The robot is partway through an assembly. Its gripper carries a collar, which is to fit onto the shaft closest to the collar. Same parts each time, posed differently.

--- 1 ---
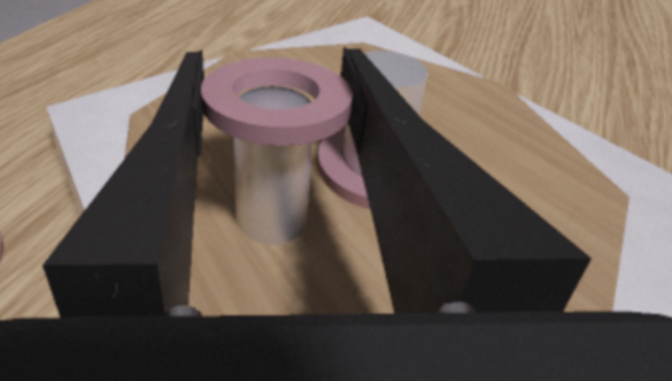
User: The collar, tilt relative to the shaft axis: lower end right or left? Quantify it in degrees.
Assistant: 1° left

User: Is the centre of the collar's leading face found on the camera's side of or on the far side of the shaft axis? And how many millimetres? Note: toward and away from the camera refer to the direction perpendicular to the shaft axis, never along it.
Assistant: 3.0 mm to the camera's side
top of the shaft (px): (273, 107)

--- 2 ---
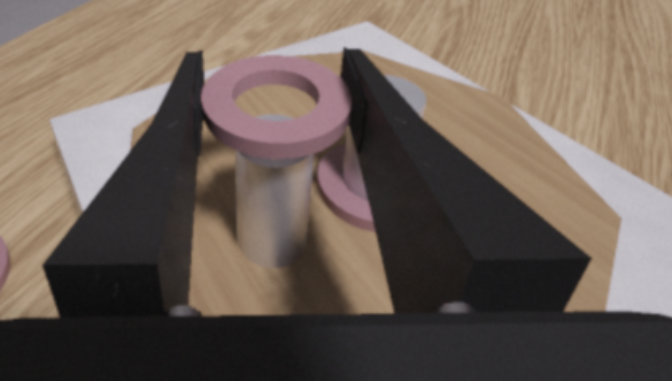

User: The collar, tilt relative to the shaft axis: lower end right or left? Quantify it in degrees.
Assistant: 0°

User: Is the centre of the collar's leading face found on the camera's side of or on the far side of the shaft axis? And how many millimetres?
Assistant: 0.0 mm
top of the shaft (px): (274, 139)
